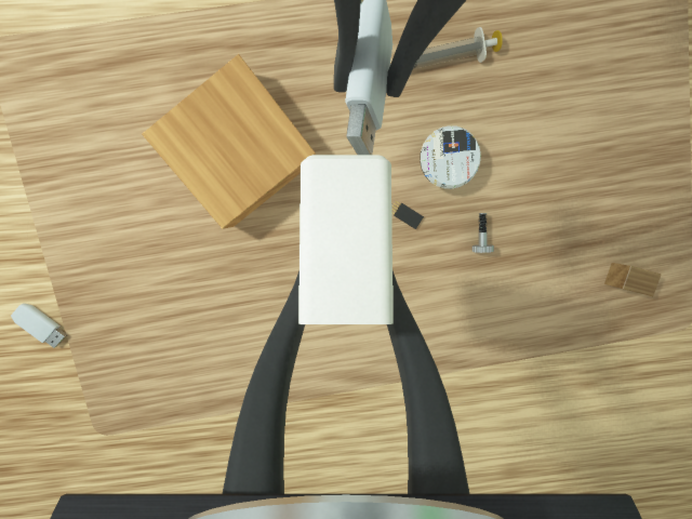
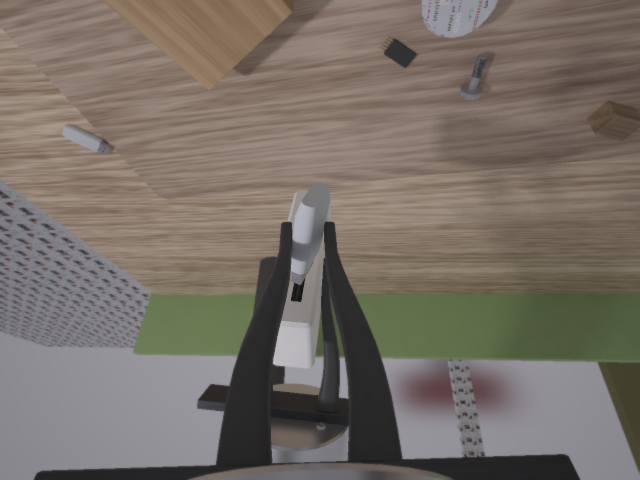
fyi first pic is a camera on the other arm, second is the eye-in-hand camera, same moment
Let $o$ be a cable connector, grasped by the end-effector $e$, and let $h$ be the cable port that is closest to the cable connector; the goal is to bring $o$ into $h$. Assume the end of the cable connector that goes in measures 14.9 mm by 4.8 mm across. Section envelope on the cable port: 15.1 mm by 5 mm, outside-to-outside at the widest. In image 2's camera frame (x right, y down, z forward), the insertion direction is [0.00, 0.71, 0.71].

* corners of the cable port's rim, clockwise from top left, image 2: (295, 275), (305, 276), (301, 301), (290, 301)
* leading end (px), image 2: (302, 271)

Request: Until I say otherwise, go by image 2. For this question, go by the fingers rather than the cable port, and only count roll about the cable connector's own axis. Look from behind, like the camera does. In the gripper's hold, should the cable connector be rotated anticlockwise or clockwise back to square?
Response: It should be rotated anticlockwise by 24.0 degrees.

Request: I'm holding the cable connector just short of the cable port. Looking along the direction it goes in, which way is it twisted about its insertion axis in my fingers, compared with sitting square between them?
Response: Clockwise
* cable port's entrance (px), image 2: (298, 288)

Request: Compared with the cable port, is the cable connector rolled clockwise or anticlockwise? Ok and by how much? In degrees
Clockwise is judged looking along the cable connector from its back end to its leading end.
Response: 16.3 degrees clockwise

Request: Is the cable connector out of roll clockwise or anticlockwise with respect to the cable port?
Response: clockwise

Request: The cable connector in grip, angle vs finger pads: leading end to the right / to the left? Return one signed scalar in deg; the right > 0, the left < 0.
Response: -7.1
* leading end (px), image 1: (359, 147)
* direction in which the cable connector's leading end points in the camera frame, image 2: [-0.14, 0.68, 0.71]
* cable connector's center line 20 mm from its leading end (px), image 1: (368, 86)
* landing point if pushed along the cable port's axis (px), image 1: (359, 180)

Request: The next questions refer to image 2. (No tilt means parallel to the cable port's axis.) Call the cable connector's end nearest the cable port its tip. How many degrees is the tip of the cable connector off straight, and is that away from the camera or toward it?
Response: 2.0°, away from the camera

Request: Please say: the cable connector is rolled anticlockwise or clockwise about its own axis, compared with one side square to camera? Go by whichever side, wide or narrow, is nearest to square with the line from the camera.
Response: clockwise

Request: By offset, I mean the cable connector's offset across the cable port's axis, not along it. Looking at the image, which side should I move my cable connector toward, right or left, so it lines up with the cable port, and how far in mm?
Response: Left, 2.4 mm

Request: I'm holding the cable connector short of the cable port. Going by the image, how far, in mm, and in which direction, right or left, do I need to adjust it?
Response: 2.4 mm, left
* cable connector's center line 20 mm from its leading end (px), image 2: (307, 242)
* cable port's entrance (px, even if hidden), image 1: (352, 178)
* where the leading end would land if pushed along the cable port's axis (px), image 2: (303, 285)
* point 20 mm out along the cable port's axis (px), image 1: (352, 115)
